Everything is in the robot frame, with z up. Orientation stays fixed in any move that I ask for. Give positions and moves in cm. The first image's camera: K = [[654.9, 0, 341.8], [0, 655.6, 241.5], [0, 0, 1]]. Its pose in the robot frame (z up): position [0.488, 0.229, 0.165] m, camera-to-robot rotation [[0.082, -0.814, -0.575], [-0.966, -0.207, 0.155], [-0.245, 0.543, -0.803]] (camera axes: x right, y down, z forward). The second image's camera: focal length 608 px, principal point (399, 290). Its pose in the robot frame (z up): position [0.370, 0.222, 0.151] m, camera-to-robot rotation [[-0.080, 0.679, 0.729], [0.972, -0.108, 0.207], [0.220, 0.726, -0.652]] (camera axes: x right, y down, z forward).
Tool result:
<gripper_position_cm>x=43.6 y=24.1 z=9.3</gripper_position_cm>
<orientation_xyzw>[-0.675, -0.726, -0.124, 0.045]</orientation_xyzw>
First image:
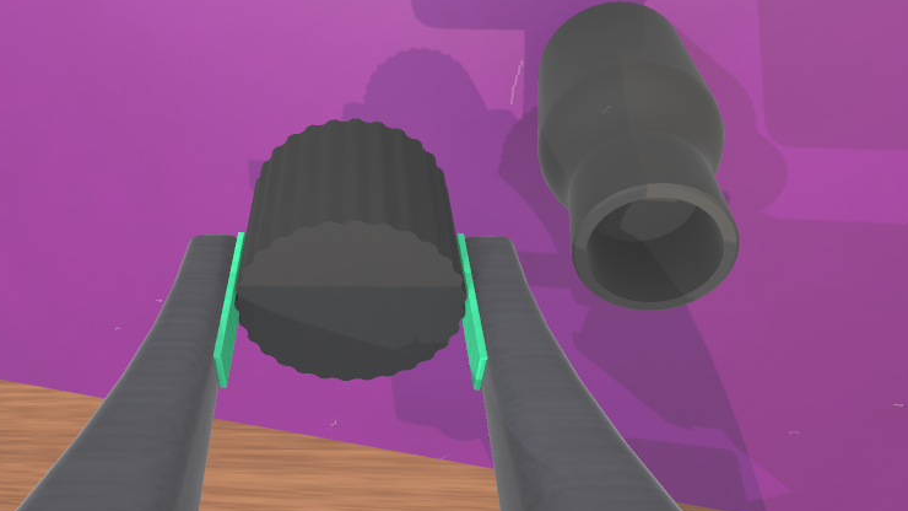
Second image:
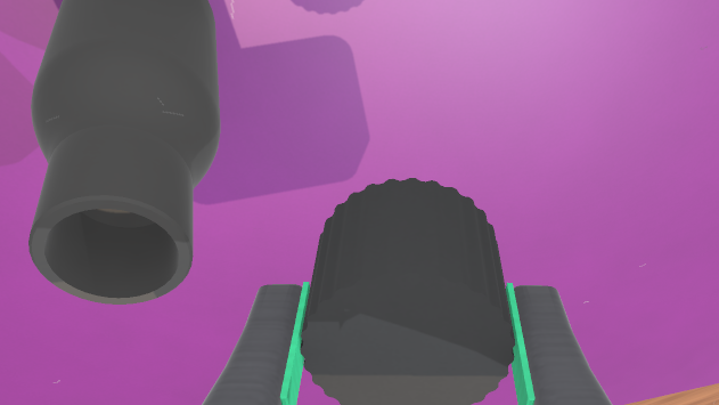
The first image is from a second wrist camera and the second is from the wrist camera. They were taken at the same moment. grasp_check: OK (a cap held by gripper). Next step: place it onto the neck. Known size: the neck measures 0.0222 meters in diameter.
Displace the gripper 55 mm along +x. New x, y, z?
x=49.1 y=24.1 z=9.3
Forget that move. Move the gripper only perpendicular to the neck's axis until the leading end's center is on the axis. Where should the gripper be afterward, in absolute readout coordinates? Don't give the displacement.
x=43.5 y=19.7 z=9.3
